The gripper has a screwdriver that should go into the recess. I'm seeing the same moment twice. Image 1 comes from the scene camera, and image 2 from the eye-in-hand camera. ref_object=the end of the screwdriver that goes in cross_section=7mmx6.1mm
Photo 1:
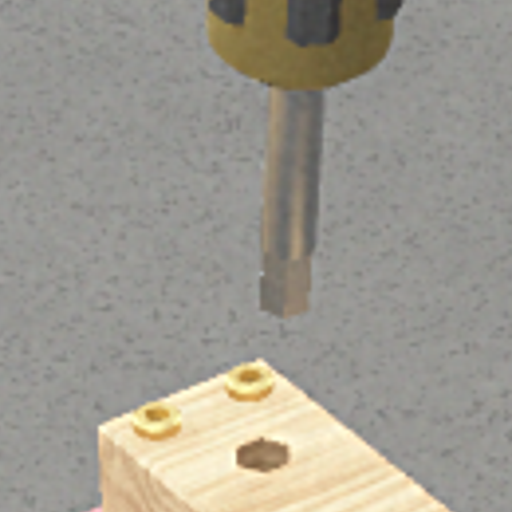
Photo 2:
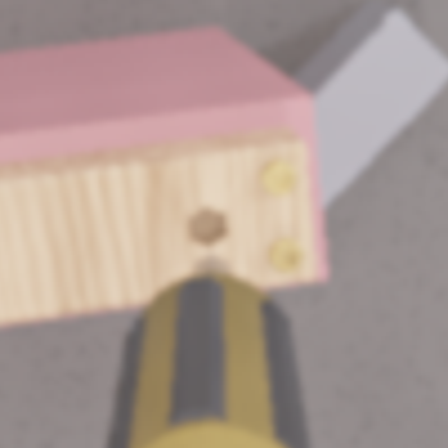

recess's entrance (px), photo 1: x=263, y=455
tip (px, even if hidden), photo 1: x=284, y=302
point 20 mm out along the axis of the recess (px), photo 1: x=258, y=323
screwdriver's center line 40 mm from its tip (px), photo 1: x=298, y=48
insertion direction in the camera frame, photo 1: [-0.02, 0.86, 0.52]
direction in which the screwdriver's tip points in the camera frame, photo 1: [-0.10, 0.78, 0.61]
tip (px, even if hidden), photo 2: x=211, y=272
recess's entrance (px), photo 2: x=207, y=227
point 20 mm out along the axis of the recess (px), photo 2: x=225, y=253
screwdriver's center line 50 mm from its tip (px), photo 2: x=211, y=363
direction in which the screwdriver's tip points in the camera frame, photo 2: [-0.01, -0.32, 0.95]
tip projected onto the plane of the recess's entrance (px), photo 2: x=191, y=239
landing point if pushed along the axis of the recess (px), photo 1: x=289, y=461

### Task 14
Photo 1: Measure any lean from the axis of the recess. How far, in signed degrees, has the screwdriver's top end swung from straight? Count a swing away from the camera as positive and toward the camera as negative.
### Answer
-7.5°

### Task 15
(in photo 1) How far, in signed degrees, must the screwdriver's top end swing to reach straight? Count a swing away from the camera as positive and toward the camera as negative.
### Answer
+7.5°

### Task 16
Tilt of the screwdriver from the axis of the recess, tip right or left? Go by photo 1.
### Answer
left

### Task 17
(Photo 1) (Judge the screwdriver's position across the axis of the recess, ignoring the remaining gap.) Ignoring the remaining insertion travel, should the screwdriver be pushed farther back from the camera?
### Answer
Yes.

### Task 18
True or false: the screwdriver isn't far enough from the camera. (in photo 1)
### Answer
True

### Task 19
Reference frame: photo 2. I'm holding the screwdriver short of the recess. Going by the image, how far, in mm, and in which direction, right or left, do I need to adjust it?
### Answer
2.9 mm, right

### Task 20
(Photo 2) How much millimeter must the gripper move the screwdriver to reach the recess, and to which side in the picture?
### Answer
2.9 mm to the right

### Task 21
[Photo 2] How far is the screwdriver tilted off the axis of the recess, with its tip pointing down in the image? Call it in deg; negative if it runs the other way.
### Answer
0.0

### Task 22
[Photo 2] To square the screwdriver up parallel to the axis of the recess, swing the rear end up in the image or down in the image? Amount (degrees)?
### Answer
0.0°
